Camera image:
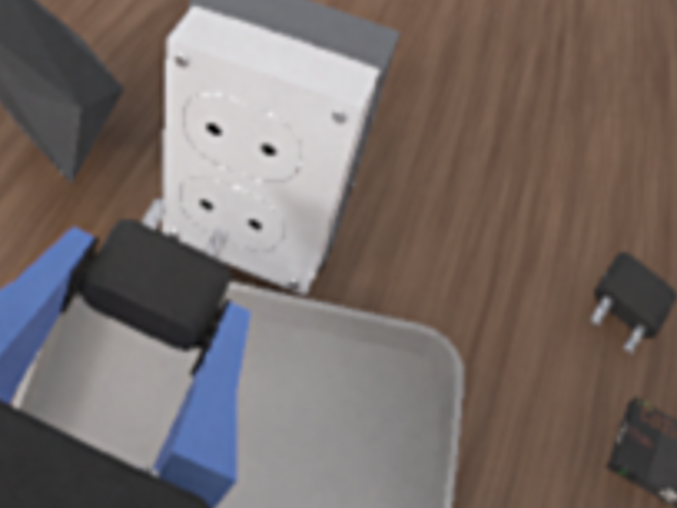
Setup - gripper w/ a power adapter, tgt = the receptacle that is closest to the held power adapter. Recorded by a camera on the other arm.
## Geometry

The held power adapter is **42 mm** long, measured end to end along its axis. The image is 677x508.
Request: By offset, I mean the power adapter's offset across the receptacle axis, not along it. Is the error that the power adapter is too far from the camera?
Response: No
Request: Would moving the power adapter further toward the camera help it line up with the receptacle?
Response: No
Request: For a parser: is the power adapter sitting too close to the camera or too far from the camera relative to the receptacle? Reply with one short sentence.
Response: It is too close to the camera.
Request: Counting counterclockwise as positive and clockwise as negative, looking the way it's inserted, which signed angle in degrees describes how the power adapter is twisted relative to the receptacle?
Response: -9.9°
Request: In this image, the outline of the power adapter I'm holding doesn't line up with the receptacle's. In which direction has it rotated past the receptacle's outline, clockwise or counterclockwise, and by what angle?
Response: Clockwise, 9.9°.
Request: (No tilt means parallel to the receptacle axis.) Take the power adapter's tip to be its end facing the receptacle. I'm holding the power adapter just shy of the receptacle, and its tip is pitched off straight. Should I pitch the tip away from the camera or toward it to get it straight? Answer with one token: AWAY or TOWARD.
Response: TOWARD
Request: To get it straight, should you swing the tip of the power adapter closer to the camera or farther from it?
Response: closer
